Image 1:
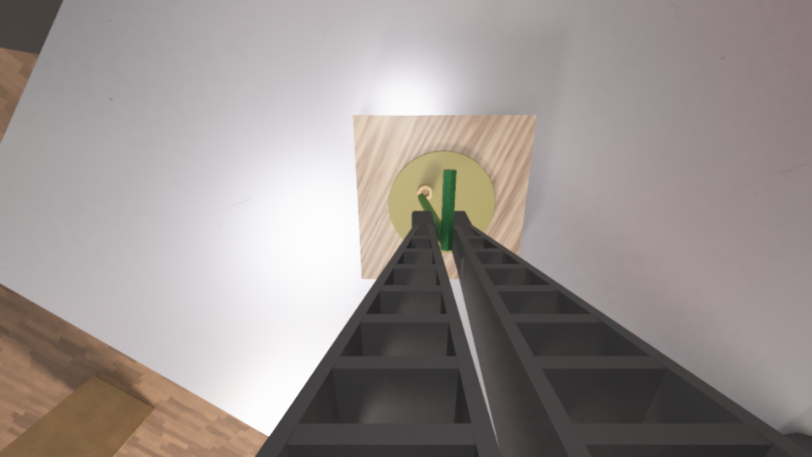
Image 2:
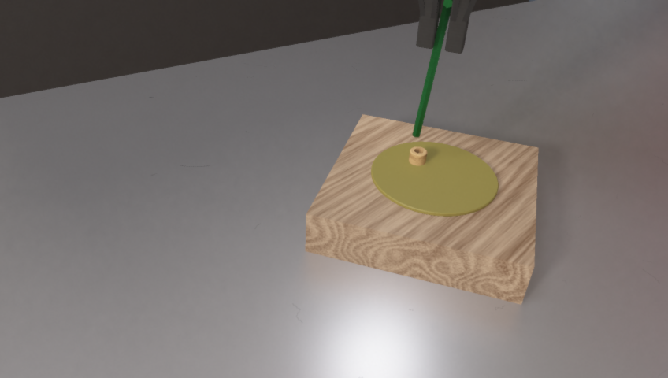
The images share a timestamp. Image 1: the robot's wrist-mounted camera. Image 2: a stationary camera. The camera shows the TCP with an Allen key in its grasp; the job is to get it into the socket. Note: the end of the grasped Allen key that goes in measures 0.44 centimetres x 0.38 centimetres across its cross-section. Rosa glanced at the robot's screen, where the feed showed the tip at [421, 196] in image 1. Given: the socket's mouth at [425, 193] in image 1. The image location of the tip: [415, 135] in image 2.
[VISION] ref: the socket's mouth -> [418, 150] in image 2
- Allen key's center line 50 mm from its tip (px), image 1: [437, 225]
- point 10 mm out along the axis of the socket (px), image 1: [426, 197]
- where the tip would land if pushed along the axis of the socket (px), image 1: [420, 193]
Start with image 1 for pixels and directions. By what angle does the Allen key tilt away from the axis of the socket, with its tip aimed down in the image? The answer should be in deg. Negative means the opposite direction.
0.5
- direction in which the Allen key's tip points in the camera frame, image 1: [-0.08, -0.32, 0.94]
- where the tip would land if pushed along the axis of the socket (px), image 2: [413, 149]
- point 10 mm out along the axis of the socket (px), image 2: [421, 133]
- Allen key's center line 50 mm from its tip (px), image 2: [438, 42]
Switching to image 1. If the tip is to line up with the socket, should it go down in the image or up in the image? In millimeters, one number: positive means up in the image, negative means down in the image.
0.0
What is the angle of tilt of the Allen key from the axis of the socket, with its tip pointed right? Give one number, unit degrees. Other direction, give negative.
-4.4
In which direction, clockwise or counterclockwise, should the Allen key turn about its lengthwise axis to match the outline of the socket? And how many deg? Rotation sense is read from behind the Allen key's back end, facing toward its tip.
Unclear from this view: probably between 23.0° clockwise and 8.0° counterclockwise. A closer look or another angle would help.
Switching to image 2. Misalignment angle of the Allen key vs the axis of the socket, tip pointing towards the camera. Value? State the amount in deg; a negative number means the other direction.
0.0
